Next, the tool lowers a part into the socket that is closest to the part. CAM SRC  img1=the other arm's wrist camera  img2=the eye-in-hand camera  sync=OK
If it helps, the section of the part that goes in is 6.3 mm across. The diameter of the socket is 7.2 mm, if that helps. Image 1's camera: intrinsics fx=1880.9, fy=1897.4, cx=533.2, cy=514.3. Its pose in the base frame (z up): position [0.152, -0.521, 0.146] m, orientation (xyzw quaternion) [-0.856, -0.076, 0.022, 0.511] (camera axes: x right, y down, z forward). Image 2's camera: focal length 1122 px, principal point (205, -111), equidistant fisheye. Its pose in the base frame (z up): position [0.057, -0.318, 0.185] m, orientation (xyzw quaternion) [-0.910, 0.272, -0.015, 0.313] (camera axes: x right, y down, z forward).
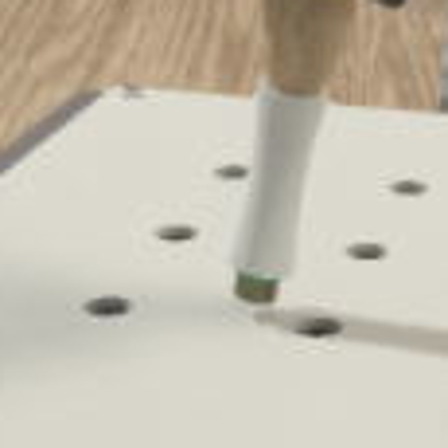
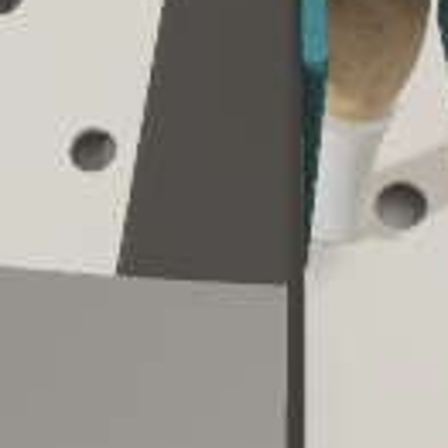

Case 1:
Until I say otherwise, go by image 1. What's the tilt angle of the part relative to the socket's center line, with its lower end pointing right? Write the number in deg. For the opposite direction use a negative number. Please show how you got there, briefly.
Lower end at (254, 296)
30 mm back along its center line: (292, 94)
If it were straight, that would be at (247, 90)
The difference has a component of 44.7 px right
At about 7.36 px/mm, that's 44.7 / 7.36 = 6.1 mm
Its back end leans asin(6.1 / 30) = 12° that way, so its lower end points left
=> -12

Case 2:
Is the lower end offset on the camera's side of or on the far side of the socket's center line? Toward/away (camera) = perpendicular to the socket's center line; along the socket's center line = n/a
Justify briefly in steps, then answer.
Image 1: lower end at (254, 296), socket at (317, 327)
Image 2: lower end at (328, 224), socket at (400, 204)
Let g be the gap along the axis, d the offset away from image 1's camera, and s the offset to the right in image 1
s ≈ -8.9 mm
In image 1 it looks 4.5 mm out along the axis: 0.92 g + 0.39 d + 0.01 s = 4.5
In image 2 it looks -9.4 mm across the axis (right is positive): -0.8 d + 0.6 s = -9.4
Solving: g = 2.8 mm, d = 5.1 mm
=> Far side

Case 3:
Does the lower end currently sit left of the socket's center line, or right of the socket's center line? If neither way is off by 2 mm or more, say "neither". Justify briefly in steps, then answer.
Lower end at (254, 296), socket at (317, 327)
Gap along the axis ≈ 2.8 mm
Pushed straight in, it lands at (255, 314)
Its miss has a component of 62.0 px left
Scale that way ≈ 6.99 px/mm
Offset = 62.0 / 6.99 = 8.9 mm
=> Left
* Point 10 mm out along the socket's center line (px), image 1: (316, 260)
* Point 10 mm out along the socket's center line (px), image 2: (401, 178)
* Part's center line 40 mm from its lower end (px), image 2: (361, 46)
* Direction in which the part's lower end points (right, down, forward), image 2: [0.00, 0.70, 0.72]
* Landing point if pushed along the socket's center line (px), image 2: (329, 230)
